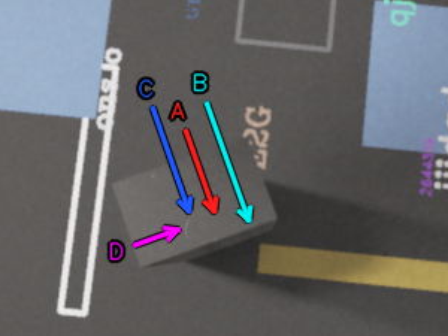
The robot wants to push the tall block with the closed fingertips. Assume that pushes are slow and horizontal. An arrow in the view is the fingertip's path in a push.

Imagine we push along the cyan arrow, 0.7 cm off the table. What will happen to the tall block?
It slides, and turns clockwise by about 35° (seen from above).
